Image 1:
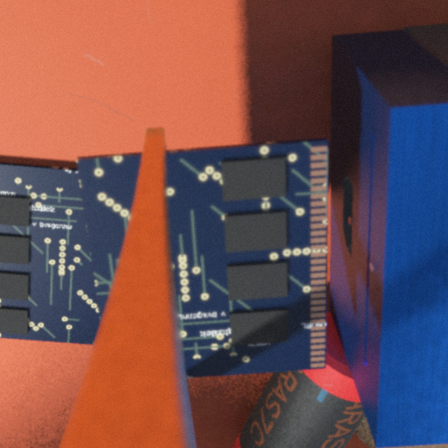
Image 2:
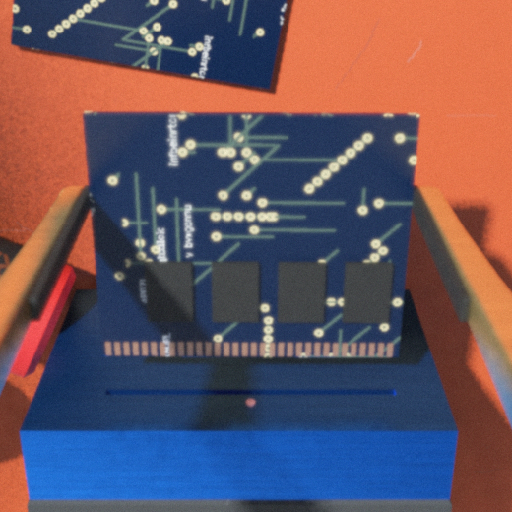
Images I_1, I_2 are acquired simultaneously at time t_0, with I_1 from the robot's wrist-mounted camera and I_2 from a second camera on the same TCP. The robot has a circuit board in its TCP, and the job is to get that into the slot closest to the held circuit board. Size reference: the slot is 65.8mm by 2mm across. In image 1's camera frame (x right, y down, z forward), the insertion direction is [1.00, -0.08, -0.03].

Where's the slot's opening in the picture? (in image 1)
(368, 258)
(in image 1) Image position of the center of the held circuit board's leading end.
(326, 261)
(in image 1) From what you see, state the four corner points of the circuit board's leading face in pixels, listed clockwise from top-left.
(327, 142), (328, 145), (326, 365), (324, 360)
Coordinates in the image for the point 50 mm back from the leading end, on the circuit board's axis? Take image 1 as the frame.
(122, 276)
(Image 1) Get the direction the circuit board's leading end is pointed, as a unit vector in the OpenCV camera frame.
[1.00, -0.08, -0.02]
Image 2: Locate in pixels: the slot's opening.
(250, 392)
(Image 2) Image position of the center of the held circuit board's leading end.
(250, 355)
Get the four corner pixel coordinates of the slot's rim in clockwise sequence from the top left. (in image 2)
(110, 389), (390, 389), (392, 395), (108, 395)
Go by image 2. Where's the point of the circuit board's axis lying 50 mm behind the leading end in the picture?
(251, 146)
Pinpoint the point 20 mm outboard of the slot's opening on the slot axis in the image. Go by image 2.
(250, 317)
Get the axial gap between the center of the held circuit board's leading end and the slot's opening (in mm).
10.2 mm
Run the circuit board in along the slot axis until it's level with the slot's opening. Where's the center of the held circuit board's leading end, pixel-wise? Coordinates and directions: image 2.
(250, 392)
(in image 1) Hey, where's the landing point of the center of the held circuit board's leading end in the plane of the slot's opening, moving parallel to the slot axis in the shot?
(368, 258)
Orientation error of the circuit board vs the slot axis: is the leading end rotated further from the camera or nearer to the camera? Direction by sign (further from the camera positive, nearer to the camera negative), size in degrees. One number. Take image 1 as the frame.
1
